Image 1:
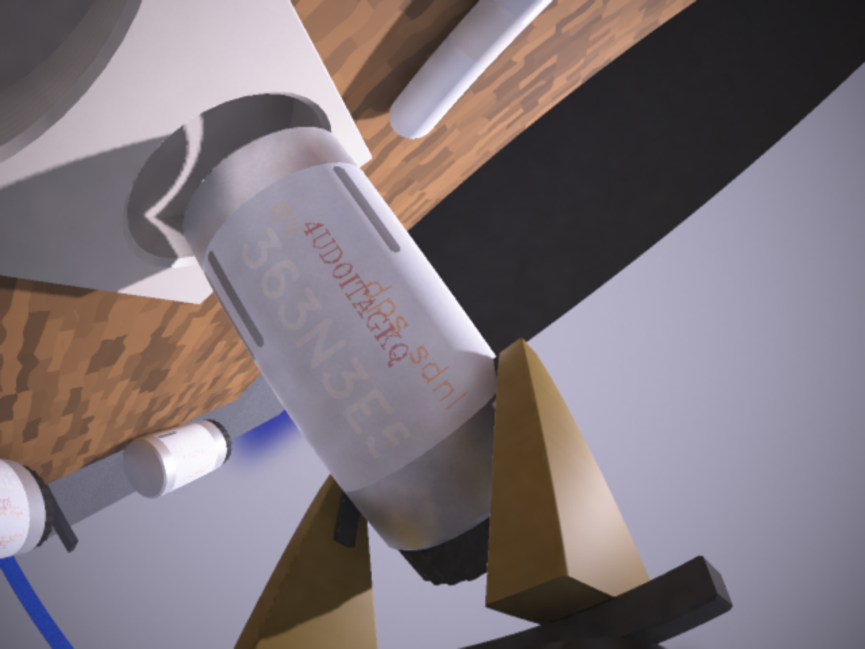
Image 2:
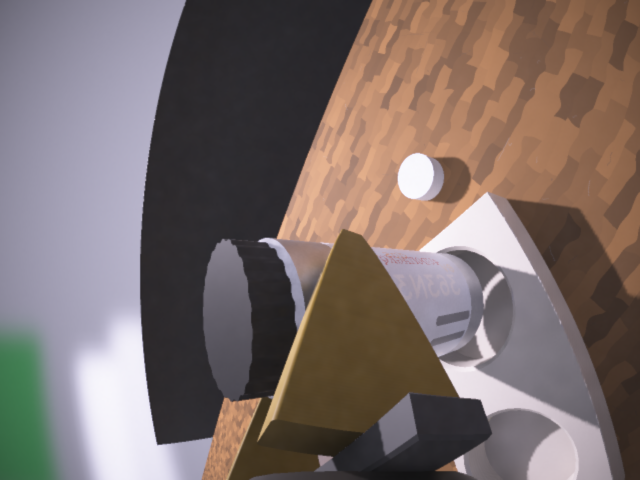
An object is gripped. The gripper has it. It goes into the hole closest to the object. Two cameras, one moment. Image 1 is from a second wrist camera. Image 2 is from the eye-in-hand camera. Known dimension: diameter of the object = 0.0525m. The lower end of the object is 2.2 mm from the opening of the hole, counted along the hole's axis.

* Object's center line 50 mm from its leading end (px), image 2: [374, 311]
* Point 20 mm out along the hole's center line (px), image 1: [266, 241]
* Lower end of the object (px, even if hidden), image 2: [441, 303]
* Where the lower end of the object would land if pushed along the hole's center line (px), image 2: [443, 302]
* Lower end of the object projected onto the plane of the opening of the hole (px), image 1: [258, 185]
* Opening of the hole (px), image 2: [456, 310]

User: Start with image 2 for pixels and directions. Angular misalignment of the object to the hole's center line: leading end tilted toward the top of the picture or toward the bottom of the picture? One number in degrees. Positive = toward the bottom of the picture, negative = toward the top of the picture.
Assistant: 2.3

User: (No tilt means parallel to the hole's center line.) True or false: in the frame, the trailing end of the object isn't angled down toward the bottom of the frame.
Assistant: True
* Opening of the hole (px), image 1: [233, 189]

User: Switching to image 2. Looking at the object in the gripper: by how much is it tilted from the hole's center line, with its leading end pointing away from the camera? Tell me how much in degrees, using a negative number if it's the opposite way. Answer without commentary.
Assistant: 1.4
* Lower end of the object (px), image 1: [262, 190]

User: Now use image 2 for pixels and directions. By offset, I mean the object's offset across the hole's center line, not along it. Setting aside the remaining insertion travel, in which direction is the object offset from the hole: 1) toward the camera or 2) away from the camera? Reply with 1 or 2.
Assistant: 2
